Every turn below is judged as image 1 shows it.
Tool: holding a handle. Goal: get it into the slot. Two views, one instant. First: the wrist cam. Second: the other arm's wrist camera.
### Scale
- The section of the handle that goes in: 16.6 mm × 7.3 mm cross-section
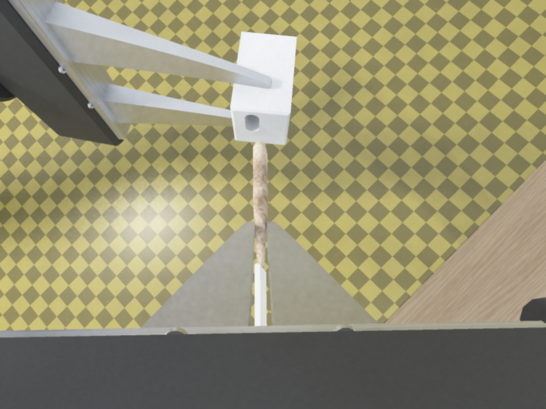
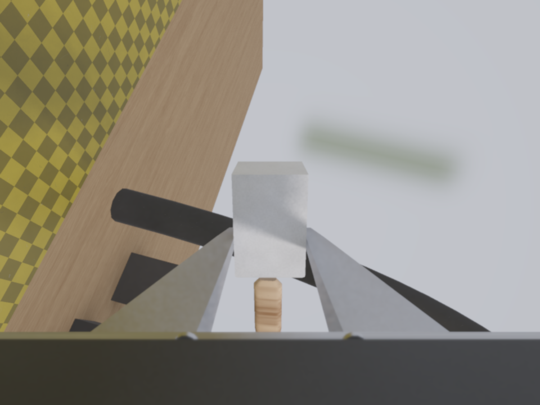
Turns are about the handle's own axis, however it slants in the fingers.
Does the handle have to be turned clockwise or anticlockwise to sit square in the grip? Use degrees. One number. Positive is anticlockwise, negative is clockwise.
-6
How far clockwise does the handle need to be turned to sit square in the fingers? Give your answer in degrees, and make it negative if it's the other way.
6
